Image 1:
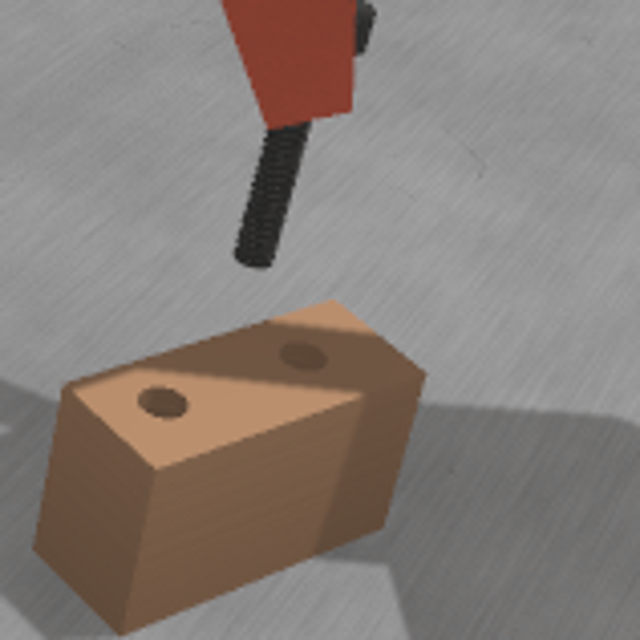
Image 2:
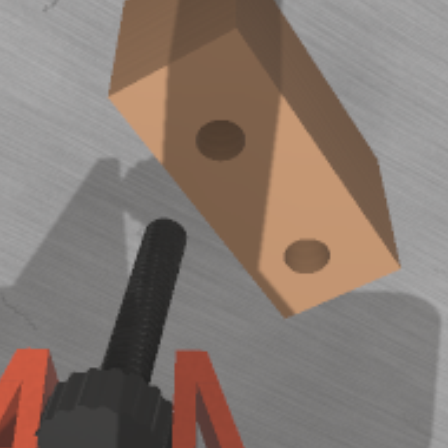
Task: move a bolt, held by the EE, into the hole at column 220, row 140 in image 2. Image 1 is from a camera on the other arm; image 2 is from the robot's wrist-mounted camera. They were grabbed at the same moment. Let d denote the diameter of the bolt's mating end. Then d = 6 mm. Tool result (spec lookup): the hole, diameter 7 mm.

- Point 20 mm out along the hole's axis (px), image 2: (220, 233)
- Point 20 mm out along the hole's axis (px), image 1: (332, 237)
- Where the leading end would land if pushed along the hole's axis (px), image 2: (169, 187)
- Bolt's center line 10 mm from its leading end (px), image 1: (270, 196)
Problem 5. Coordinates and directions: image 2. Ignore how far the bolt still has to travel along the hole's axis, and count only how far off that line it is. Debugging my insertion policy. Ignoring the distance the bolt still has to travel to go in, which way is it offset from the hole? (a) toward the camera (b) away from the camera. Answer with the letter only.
b
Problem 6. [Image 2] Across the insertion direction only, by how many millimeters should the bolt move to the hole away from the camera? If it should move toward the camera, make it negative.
-8.6 mm
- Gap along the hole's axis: 10.5 mm
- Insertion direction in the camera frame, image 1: [-0.23, 0.84, 0.50]
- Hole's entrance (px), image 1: (303, 356)
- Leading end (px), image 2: (166, 235)
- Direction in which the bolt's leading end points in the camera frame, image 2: [0.13, -0.49, 0.86]
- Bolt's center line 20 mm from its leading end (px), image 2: (137, 332)
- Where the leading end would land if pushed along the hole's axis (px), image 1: (238, 322)
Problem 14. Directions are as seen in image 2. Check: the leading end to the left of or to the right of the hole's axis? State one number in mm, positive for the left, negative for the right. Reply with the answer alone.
7.0
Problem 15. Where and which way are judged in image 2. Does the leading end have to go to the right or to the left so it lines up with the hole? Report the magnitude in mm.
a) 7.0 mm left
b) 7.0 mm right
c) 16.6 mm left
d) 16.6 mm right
b
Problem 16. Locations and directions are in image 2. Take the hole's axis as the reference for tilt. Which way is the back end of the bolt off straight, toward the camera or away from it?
Toward the camera, by 4°.
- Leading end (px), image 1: (252, 260)
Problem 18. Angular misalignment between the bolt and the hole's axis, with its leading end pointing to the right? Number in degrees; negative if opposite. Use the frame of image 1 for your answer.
-2
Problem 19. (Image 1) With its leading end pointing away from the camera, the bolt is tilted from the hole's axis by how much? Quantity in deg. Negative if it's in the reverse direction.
-8
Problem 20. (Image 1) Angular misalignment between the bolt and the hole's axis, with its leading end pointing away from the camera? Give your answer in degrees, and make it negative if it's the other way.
-8
